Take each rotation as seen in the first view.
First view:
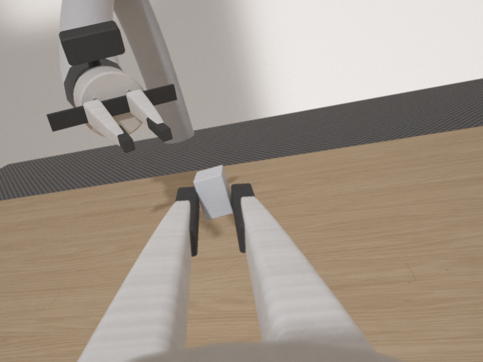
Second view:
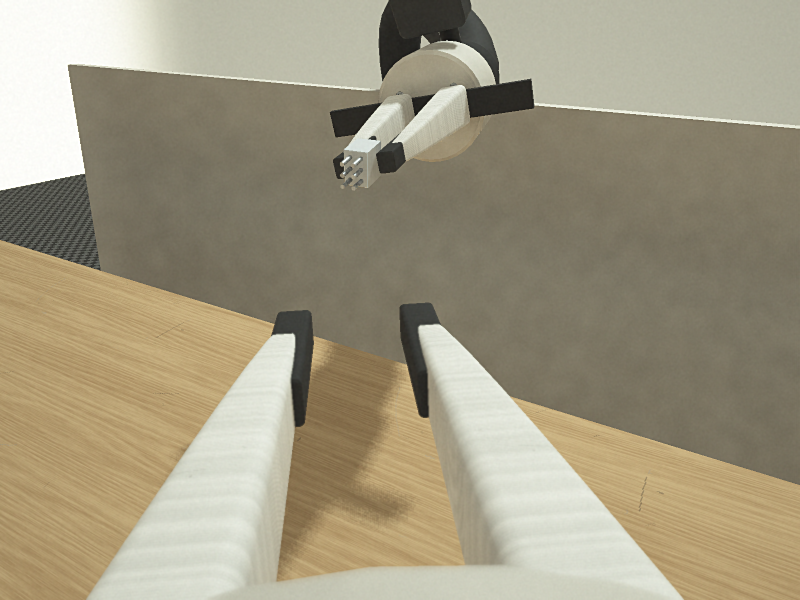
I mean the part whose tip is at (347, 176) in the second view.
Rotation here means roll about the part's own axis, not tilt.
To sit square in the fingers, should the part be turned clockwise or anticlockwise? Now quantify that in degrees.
clockwise, 13 deg

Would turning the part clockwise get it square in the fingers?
yes
